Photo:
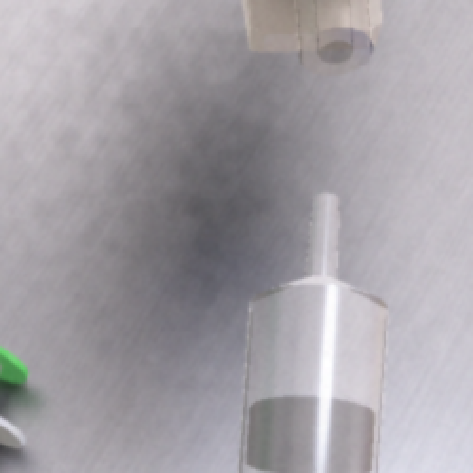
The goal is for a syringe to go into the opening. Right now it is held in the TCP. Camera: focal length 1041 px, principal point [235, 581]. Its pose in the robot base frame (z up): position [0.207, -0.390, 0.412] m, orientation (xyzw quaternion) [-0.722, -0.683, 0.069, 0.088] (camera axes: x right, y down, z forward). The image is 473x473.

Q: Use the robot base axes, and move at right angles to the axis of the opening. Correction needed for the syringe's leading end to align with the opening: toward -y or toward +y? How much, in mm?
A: 3 mm +y

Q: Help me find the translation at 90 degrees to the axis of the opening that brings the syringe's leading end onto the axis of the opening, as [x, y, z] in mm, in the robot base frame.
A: [-0.1, 2.6, -1.0]

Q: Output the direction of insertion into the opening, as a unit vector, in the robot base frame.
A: [-1.00, 0.00, 0.06]

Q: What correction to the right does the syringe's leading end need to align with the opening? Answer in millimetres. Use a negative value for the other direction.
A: 2

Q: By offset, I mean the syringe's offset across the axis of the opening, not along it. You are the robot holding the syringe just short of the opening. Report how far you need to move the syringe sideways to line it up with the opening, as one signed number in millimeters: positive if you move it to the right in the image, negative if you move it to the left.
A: +2 mm

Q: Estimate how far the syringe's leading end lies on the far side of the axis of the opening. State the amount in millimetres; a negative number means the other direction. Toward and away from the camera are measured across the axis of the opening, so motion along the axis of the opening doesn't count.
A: -1

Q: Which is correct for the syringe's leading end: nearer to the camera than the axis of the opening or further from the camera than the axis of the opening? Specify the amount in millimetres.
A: 1 mm nearer

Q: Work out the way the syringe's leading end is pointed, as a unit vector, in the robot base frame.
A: [-0.98, 0.12, 0.15]

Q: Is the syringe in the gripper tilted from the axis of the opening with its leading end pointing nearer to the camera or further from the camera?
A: nearer

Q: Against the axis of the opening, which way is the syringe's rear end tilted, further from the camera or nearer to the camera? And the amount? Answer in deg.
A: 4° further

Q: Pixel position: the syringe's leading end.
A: [325, 198]

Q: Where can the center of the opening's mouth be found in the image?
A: [336, 52]

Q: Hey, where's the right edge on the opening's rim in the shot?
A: [353, 50]

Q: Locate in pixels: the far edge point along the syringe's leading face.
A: [326, 204]

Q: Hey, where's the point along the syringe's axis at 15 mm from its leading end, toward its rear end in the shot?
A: [317, 331]

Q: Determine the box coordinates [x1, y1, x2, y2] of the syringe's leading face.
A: [312, 192, 339, 204]

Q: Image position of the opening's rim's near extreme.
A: [335, 41]

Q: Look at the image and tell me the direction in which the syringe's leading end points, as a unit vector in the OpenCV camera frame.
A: [0.07, -1.00, 0.07]

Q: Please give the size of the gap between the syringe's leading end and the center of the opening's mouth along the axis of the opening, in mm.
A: 18

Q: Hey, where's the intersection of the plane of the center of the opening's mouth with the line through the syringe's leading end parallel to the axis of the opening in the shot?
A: [314, 47]

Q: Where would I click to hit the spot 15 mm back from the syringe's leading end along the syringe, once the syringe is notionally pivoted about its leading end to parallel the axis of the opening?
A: [335, 327]

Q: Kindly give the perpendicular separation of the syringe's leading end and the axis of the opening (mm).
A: 3
